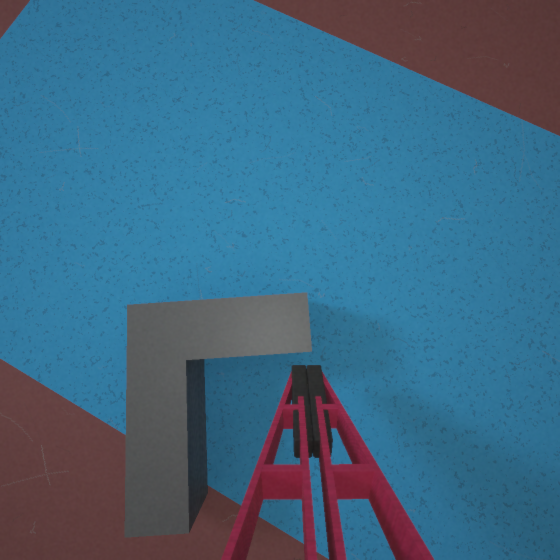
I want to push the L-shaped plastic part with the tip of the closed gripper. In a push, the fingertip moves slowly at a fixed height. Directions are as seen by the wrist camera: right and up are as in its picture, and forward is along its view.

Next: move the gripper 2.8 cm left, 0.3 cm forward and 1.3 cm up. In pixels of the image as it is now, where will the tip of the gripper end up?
[247, 344]

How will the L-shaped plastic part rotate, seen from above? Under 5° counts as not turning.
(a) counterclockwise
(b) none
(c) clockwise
a
